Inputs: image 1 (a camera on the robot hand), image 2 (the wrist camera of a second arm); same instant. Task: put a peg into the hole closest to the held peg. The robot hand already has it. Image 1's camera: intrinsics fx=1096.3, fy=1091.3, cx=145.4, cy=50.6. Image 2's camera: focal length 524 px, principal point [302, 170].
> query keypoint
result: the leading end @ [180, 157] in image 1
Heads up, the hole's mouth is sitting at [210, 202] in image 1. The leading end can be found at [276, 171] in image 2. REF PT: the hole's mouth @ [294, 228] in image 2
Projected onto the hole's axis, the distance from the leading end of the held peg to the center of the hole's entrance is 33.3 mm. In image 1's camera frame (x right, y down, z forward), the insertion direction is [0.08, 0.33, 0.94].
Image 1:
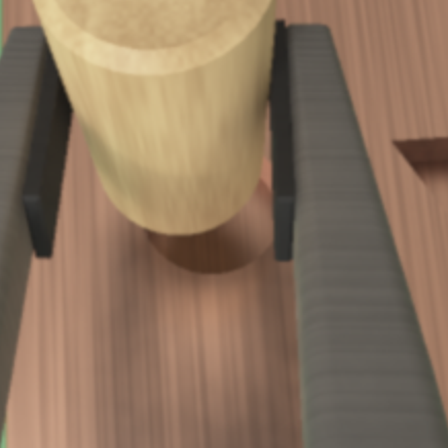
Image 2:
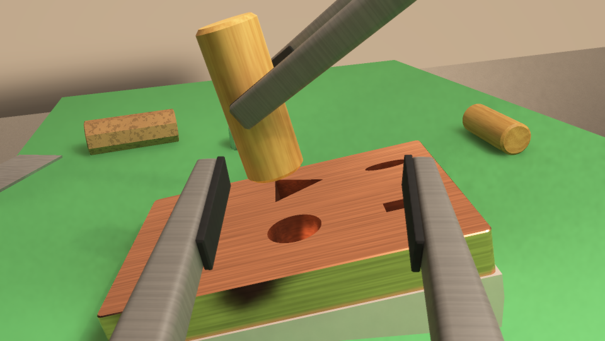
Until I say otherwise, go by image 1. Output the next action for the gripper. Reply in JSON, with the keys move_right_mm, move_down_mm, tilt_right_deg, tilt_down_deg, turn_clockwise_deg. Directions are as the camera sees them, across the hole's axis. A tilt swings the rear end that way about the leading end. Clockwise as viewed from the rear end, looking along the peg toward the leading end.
{"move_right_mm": 4.3, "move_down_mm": 0.8, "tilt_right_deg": 0, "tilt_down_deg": 4, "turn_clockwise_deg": 0}
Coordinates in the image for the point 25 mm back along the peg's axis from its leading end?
[172, 103]
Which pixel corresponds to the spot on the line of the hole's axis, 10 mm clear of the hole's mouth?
[209, 191]
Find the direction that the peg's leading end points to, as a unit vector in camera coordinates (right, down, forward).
[0.07, 0.40, 0.91]
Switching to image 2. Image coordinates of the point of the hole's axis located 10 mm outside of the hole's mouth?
[289, 210]
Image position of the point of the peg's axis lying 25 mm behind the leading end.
[259, 122]
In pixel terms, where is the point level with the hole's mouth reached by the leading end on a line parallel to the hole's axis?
[292, 232]
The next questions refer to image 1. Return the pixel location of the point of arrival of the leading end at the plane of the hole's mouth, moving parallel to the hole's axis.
[188, 198]
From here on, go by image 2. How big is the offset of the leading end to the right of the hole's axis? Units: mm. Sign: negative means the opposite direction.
-1.4
